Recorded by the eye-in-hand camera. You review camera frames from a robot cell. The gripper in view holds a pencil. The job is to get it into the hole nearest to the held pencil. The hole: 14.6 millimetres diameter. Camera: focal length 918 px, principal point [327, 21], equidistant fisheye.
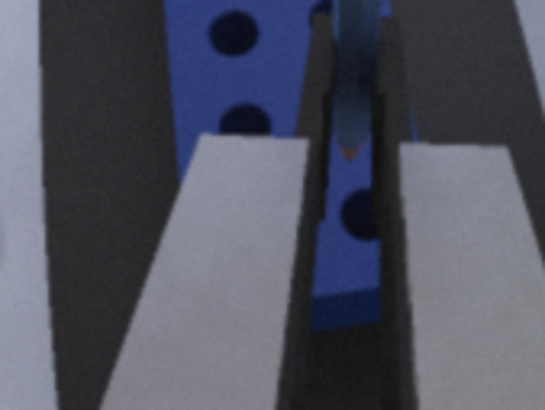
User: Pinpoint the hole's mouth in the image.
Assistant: [367, 214]
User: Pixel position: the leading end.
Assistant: [349, 162]
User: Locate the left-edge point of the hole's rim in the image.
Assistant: [340, 211]
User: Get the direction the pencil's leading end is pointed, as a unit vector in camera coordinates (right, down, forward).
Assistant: [0.00, 0.50, 0.87]
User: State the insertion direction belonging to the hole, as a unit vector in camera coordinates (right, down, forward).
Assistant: [0.00, 0.46, 0.89]
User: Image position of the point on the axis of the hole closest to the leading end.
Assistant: [375, 164]
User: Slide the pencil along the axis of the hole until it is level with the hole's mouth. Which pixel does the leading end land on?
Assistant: [346, 212]
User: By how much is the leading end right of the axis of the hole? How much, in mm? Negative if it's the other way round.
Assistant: -5.8
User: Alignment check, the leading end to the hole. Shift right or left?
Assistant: Right
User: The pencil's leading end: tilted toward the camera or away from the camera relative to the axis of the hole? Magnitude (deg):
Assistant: Toward, 3°
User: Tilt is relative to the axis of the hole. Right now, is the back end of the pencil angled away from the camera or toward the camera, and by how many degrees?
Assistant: Away from the camera, 3 degrees
